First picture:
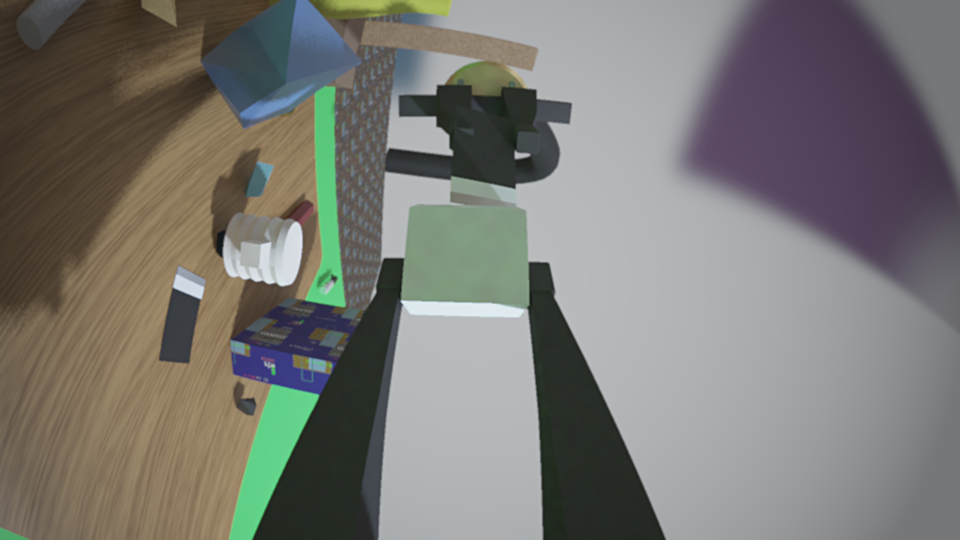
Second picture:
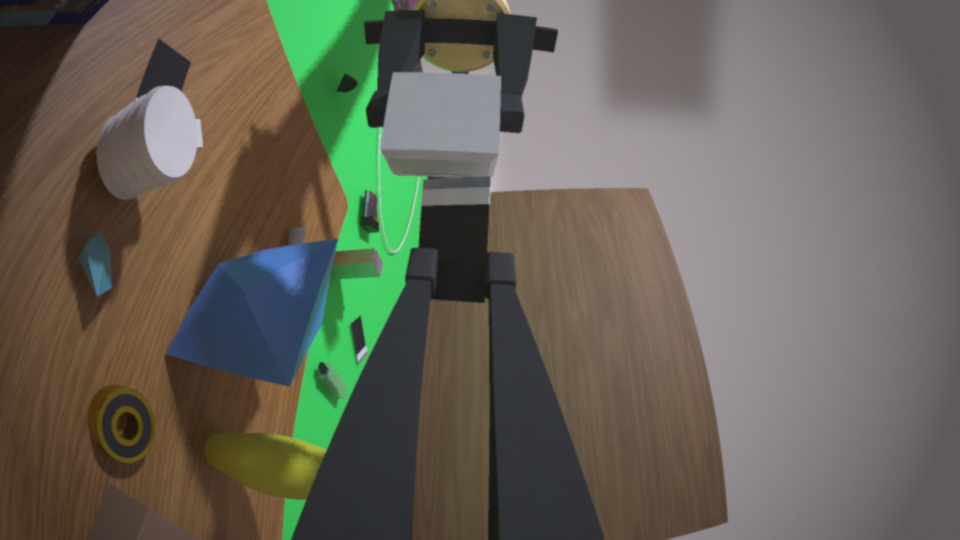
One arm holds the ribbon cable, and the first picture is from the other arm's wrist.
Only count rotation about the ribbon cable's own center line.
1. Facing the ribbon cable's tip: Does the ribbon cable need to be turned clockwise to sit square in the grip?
No

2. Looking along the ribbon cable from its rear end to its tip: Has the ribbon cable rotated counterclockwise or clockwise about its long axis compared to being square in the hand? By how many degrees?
Counterclockwise, 19 degrees

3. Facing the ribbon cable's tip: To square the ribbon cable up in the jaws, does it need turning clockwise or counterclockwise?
Counterclockwise
